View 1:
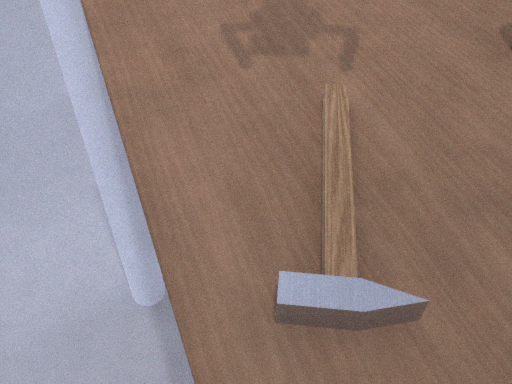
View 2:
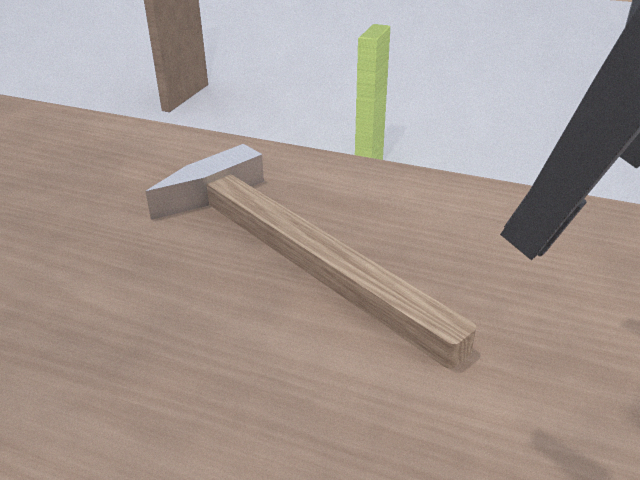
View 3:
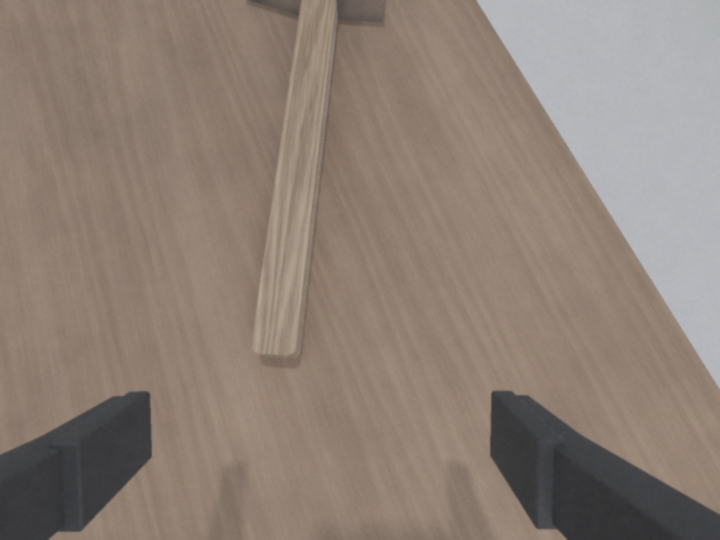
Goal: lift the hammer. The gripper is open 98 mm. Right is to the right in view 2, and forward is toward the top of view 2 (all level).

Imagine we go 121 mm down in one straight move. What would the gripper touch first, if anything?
The table
